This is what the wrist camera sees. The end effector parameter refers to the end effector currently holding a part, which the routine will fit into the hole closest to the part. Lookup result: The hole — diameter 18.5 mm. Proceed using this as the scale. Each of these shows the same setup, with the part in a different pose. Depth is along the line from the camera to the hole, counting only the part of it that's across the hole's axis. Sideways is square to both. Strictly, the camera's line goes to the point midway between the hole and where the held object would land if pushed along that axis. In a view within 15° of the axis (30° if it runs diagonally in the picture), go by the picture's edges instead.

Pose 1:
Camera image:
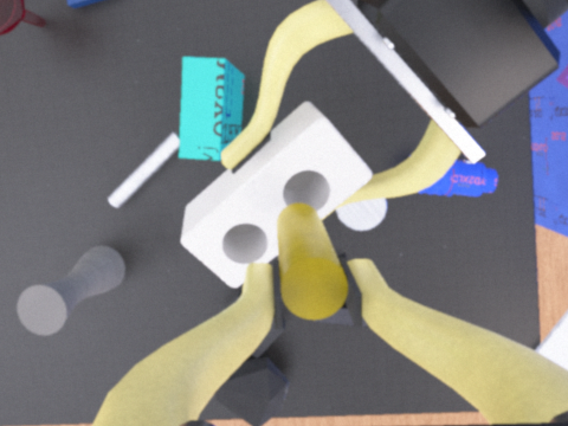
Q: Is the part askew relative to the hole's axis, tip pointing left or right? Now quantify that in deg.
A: 2° right
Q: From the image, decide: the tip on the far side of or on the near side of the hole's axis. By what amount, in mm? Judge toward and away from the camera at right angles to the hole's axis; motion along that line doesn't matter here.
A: 3.7 mm to the far side
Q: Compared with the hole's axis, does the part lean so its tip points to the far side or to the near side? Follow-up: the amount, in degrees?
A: 12° to the far side
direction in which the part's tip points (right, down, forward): [0.02, -0.18, 0.98]
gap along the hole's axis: 13.6 mm

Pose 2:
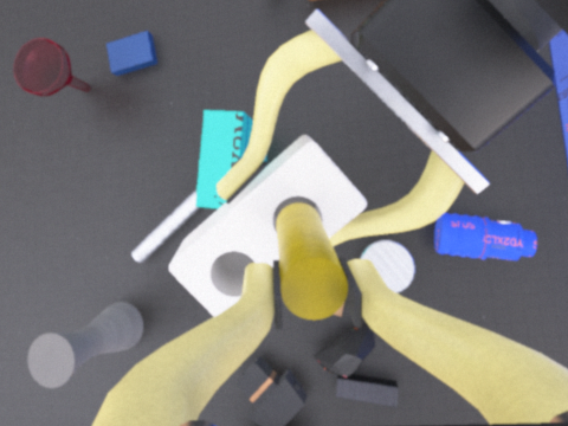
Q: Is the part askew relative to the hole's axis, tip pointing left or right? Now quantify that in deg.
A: 0°
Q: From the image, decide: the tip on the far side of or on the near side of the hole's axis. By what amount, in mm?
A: 0.0 mm
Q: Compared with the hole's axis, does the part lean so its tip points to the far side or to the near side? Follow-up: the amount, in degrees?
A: 0°
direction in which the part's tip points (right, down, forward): [0.02, -0.18, 0.98]
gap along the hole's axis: 5.2 mm

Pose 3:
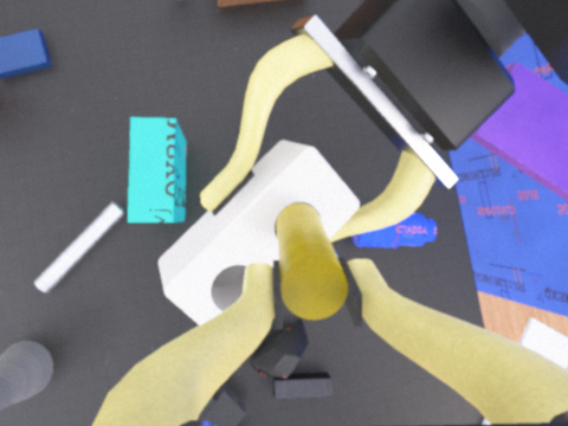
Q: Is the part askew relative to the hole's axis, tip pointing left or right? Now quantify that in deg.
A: 18° right
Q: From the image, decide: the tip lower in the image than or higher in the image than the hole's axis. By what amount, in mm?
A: 1.6 mm higher
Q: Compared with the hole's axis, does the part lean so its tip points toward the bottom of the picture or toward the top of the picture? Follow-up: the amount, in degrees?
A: 1° up
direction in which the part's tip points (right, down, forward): [0.02, -0.18, 0.98]
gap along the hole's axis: 3.0 mm

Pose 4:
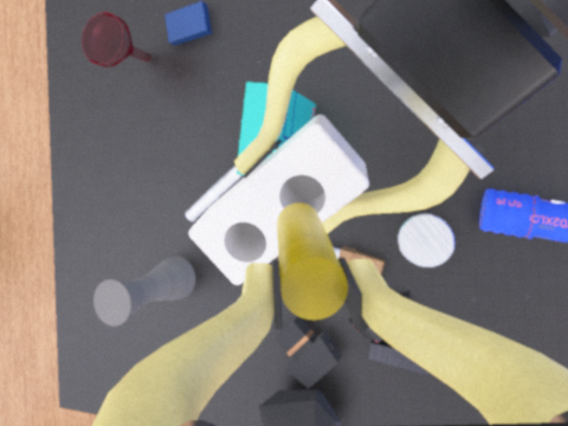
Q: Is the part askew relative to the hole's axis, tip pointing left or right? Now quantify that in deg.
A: 8° left
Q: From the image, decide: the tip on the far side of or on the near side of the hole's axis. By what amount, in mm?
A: 3.7 mm to the far side
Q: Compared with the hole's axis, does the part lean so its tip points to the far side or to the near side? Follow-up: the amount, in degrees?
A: 7° to the far side
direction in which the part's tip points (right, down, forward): [0.02, -0.18, 0.98]
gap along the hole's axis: 19.2 mm

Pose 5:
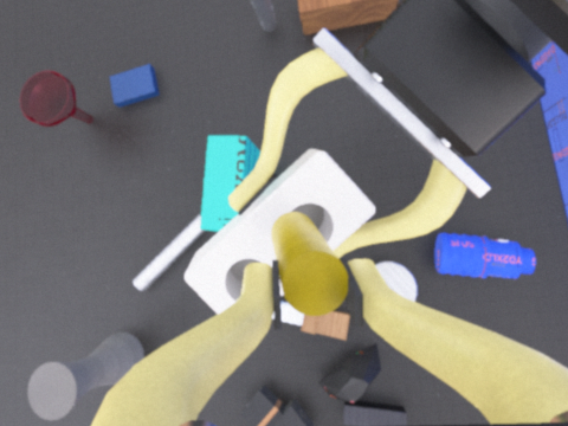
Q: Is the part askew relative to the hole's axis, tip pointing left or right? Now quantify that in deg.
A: 1° left
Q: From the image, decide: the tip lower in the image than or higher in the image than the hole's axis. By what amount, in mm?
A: 0.2 mm lower
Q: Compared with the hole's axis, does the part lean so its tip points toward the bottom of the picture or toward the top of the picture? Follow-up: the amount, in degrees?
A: 0°
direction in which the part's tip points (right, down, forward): [-0.02, -0.10, 0.99]
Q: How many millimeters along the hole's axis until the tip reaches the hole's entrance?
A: Unclear from nearly end-on: probably 4 to 22 mm. A side view would help.

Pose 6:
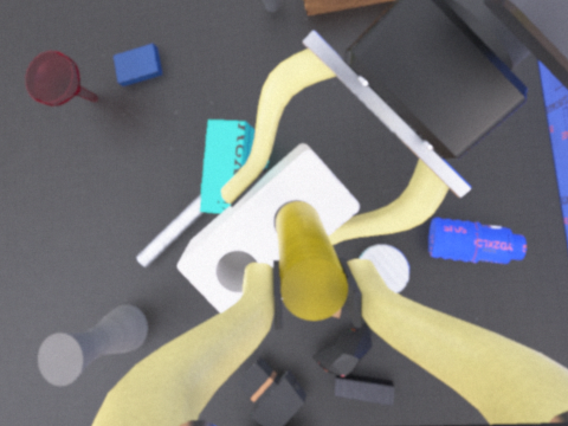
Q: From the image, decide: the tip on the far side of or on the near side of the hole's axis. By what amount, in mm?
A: 5.0 mm to the near side
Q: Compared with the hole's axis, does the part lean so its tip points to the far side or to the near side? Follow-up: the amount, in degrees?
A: 2° to the near side
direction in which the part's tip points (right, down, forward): [0.02, -0.20, 0.98]
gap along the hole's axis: 19.3 mm

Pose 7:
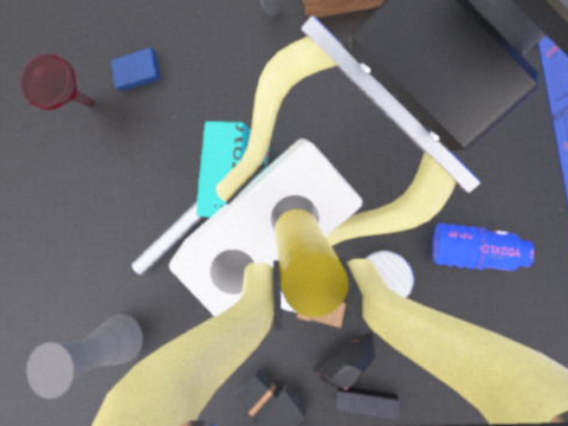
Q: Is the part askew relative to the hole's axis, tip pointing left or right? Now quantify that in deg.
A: 1° left
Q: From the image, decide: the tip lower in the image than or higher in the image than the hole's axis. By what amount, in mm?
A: 2.3 mm lower
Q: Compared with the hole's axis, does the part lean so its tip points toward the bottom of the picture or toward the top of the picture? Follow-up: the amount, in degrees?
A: 1° down
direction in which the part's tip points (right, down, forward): [0.01, -0.12, 0.99]
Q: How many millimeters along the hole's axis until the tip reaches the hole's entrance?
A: Unclear from nearly end-on: probably 3 to 21 mm. A side view would help.
